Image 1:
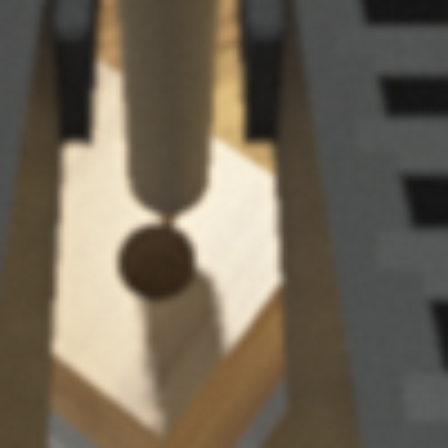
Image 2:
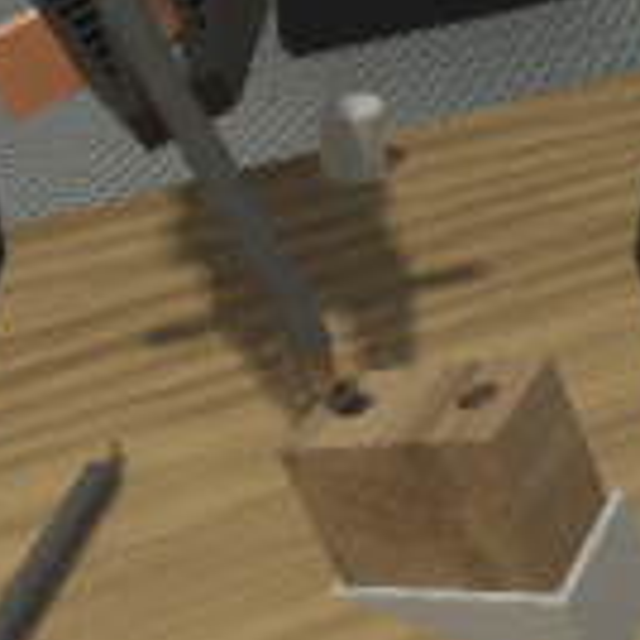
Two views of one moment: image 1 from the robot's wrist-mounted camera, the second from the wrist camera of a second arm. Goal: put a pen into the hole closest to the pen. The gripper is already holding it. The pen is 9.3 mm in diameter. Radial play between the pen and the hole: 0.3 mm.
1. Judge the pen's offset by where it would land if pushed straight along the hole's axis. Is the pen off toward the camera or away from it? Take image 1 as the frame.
away
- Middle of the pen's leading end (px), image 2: (341, 394)
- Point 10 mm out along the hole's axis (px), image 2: (339, 369)
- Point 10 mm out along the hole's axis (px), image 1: (149, 229)
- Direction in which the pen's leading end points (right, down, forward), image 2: [0.46, 0.84, 0.29]
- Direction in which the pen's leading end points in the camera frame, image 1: [0.00, 0.58, 0.82]
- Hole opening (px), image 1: (156, 261)
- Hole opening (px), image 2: (356, 405)
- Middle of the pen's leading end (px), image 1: (168, 223)
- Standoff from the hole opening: 5 mm
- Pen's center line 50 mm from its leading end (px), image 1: (168, 6)
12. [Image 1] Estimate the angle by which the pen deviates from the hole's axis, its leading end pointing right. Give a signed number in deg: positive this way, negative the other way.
-4
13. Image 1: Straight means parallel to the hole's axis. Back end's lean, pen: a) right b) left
a
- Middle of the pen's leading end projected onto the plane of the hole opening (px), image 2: (350, 413)
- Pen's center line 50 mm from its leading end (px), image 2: (237, 210)
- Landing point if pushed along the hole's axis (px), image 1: (171, 240)
